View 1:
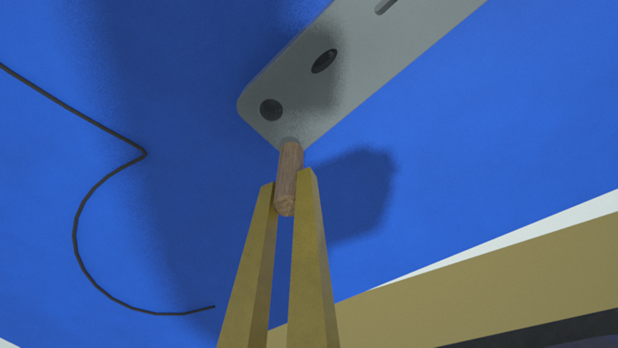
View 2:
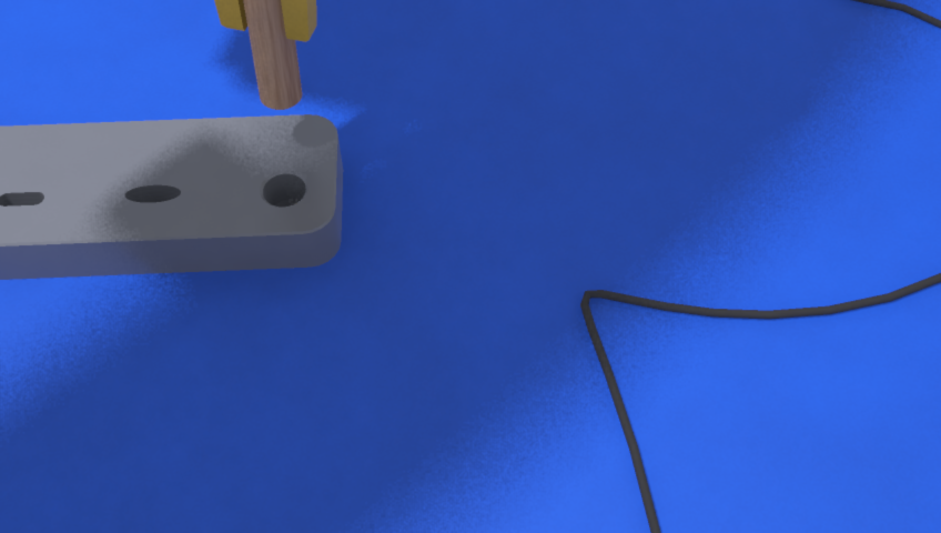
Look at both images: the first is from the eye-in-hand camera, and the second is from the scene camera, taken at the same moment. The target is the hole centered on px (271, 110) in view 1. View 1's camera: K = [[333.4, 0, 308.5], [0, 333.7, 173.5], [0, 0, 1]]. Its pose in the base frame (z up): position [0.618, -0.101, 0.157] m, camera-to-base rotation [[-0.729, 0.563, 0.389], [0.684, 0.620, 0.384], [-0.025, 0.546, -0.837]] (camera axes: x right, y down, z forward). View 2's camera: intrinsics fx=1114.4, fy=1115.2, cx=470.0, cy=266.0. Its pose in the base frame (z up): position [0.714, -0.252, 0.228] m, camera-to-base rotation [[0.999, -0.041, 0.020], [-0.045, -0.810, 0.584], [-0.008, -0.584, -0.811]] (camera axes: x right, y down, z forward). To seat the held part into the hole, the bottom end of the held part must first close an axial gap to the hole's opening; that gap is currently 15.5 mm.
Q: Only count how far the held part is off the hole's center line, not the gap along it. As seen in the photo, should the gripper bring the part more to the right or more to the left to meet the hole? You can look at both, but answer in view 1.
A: It should bring it more to the left.

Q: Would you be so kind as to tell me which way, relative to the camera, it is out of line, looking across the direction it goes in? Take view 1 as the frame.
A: Away from the camera

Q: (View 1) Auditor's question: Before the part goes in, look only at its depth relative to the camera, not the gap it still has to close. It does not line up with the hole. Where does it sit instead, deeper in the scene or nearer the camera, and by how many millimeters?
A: Deeper in the scene, 9 mm

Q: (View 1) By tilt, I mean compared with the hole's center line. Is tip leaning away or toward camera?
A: toward

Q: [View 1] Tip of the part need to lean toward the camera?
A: No
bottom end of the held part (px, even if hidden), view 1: x=291, y=150
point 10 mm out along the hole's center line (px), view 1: x=268, y=119
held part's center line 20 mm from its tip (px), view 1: x=289, y=178
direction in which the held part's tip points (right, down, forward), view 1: [0.00, -0.60, 0.80]
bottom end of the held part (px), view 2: x=281, y=98
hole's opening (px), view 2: x=284, y=188
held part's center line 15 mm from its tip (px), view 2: x=274, y=50
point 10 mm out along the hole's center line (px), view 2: x=278, y=162
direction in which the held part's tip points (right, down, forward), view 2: [-0.02, 0.64, 0.77]
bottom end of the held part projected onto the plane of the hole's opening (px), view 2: x=290, y=141
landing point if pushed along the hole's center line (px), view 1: x=294, y=134

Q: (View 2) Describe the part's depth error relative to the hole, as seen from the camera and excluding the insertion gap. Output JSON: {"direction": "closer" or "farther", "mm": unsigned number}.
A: {"direction": "farther", "mm": 15}

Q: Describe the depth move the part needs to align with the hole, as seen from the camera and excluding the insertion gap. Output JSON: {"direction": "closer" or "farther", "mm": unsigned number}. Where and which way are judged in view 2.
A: {"direction": "closer", "mm": 15}
